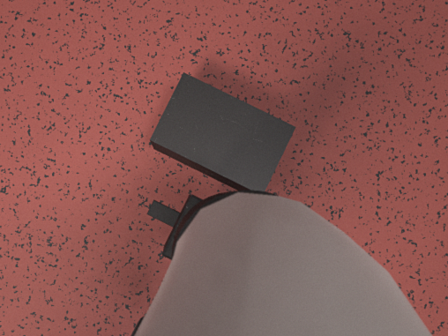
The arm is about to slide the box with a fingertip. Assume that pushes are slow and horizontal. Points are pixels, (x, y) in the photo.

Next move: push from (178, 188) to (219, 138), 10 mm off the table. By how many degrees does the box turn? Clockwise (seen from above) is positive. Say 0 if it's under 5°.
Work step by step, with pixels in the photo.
In the photo, it goes mostly up.
The center of mass is at (218, 139).
The push's line passes through the center of mass.
Pushing up, through the center of mass, slides it with almost no turn.
Answer: 0
